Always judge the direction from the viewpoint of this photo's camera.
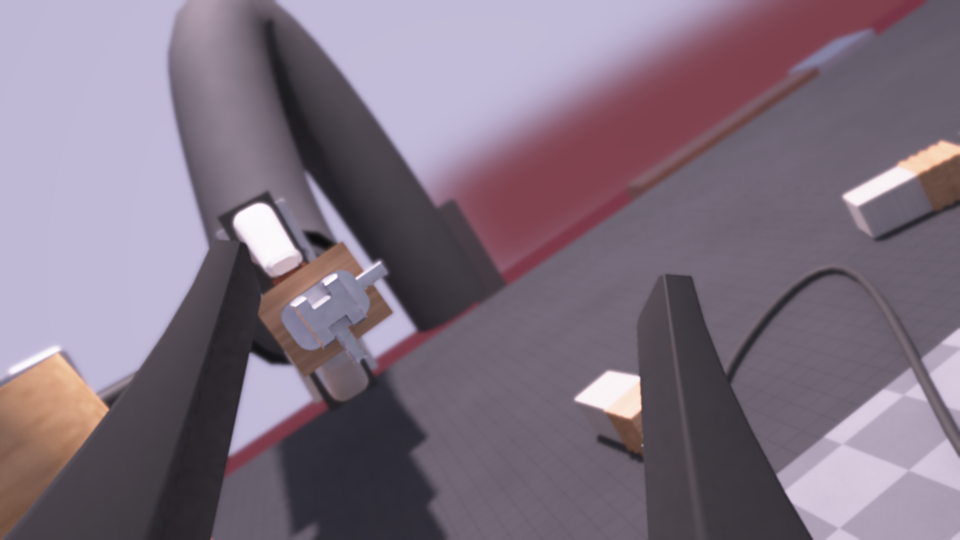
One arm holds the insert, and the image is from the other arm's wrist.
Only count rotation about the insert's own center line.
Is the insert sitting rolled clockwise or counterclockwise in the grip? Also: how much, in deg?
6 degrees counterclockwise
